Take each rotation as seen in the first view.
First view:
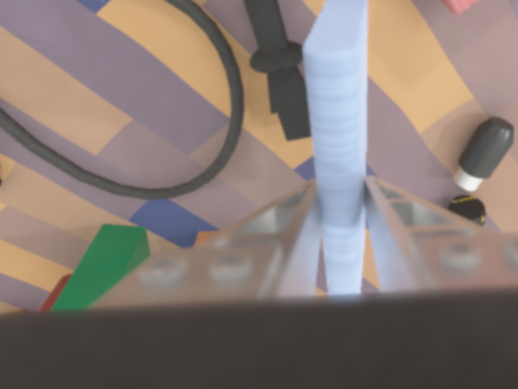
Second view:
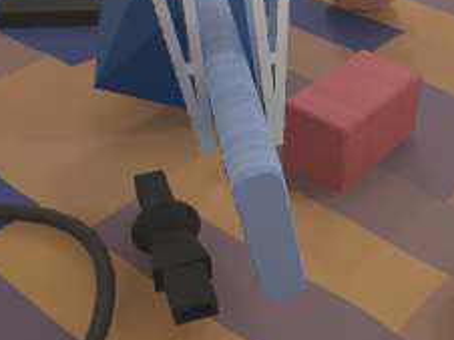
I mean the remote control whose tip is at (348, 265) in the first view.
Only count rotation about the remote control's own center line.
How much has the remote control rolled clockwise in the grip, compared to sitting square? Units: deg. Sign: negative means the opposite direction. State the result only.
+8
